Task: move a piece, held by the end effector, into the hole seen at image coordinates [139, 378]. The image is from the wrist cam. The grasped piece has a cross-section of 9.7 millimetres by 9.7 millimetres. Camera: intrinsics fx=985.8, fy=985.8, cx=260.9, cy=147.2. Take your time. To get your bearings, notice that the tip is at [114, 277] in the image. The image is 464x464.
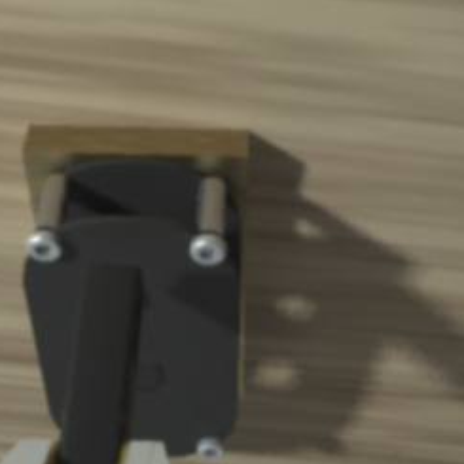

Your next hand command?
Swing the piece's tail end 14° towards the camera, pivoting on its tip. Move the piece 7 mm right and 39 mm away from the camera. Then guide it straight in.
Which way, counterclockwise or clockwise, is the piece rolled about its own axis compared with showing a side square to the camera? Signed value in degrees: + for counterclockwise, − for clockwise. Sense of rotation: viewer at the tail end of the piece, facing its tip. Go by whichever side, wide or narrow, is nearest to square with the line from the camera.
9
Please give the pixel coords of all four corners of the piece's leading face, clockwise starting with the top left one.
[81, 263], [140, 265], [145, 291], [88, 289]
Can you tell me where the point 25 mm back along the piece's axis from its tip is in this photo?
[97, 424]
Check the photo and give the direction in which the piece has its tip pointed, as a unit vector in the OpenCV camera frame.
[0.02, -0.83, 0.56]
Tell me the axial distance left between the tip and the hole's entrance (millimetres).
8 mm
